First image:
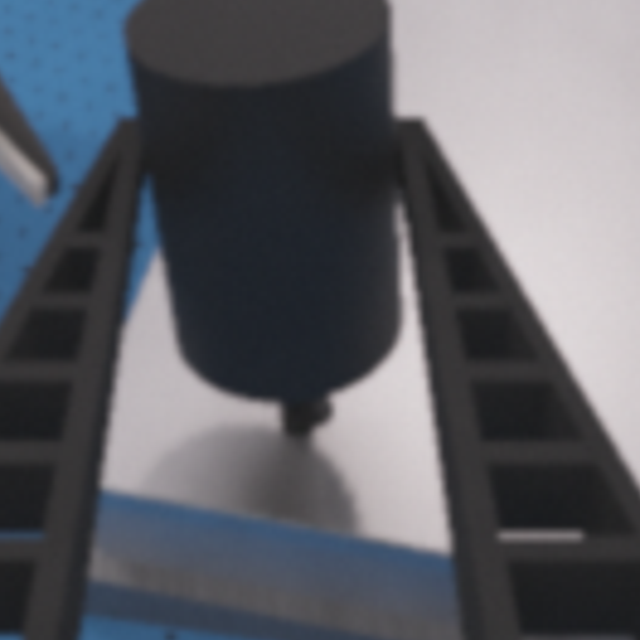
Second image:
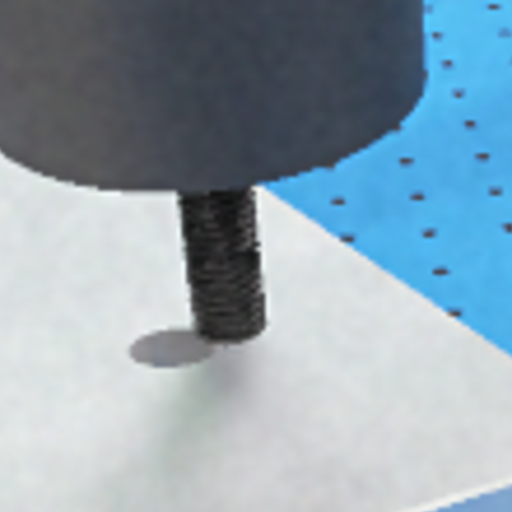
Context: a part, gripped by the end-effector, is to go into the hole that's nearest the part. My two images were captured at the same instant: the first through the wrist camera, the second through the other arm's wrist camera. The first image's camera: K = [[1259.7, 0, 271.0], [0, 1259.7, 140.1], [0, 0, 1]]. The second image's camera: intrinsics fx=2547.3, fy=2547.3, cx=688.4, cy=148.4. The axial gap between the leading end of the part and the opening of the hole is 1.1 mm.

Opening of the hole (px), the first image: [312, 409]
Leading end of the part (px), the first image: [299, 424]
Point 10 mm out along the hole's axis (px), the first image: [314, 366]
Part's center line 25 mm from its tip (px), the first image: [286, 301]
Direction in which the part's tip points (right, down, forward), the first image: [0.09, 0.83, 0.55]
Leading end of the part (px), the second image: [230, 327]
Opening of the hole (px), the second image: [174, 347]
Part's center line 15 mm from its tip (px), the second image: [212, 160]
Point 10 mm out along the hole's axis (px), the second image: [164, 230]
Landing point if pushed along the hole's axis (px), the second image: [231, 339]
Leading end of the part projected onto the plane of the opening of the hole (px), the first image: [299, 429]
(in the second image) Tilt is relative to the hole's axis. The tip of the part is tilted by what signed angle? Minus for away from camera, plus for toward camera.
-7°
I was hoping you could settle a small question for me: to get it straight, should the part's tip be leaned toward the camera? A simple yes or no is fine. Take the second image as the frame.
Yes
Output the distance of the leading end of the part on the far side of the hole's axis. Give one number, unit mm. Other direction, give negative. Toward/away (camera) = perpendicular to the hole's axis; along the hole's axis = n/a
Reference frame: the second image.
0.5
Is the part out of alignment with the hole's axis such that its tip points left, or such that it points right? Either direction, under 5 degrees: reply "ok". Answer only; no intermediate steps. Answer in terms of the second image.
ok
